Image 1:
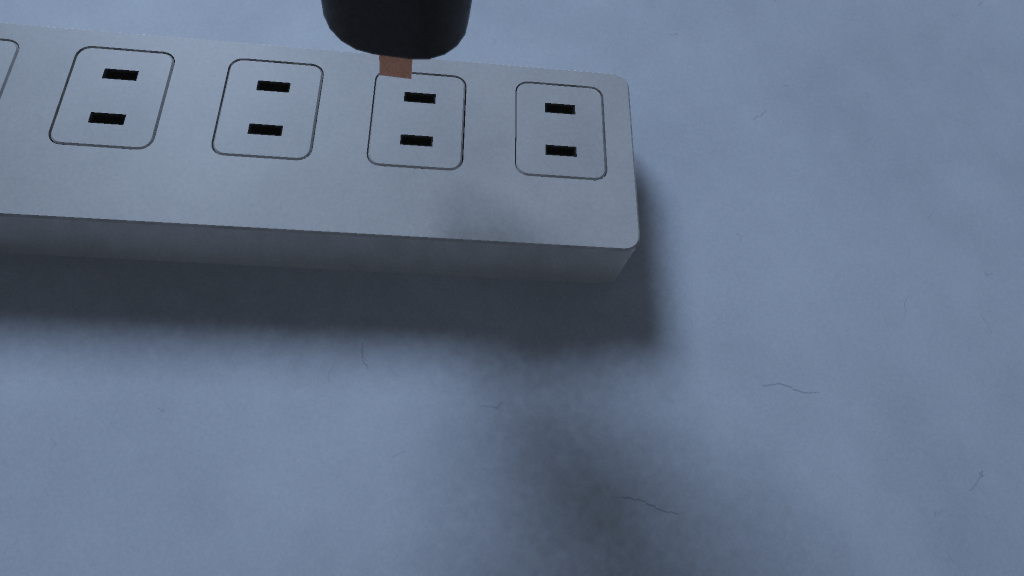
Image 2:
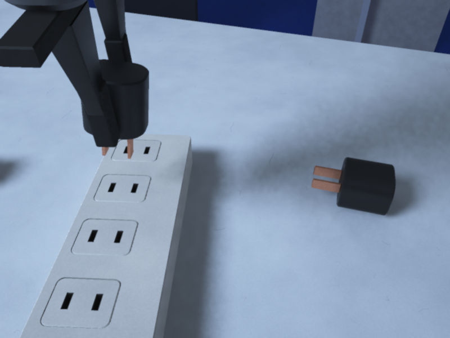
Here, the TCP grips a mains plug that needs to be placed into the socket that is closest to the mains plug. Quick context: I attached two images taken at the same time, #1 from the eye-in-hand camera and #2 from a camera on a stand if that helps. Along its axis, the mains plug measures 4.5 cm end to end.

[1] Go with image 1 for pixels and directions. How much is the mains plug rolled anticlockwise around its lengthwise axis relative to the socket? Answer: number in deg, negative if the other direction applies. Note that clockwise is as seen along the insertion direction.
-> 0.0
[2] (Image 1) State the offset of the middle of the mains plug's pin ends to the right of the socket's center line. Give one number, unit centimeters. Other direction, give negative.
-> -0.35
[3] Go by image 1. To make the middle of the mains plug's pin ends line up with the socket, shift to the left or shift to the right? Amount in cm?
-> 0.35 cm right
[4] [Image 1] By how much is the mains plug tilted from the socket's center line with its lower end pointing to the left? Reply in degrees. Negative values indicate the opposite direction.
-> 3.3
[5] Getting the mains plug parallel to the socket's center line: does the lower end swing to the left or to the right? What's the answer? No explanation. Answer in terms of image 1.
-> right
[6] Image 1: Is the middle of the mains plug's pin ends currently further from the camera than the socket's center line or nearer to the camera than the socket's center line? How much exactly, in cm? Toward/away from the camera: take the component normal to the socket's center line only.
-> 0.18 cm nearer
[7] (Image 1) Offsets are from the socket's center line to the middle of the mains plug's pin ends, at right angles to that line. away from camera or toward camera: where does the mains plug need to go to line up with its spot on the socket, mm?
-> away from camera, 1.8 mm
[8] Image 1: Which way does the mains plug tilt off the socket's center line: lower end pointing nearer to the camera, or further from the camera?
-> further
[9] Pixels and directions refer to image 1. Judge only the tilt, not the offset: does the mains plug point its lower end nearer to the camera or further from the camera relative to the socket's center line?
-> further
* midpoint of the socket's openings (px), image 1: (418, 118)
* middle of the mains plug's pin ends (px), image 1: (398, 48)
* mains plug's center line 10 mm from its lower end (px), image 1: (398, 15)
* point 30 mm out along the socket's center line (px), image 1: (414, 26)
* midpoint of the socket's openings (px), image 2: (123, 187)
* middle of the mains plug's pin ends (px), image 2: (118, 154)
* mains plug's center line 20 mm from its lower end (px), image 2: (116, 119)
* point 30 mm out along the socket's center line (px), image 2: (114, 143)
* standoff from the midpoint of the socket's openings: 2.60 cm
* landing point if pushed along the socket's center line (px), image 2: (125, 191)
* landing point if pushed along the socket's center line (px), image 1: (404, 125)
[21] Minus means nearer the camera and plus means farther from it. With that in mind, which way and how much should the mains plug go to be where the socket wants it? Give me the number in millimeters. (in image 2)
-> +3.9 mm
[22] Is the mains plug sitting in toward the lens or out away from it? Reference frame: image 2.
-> in
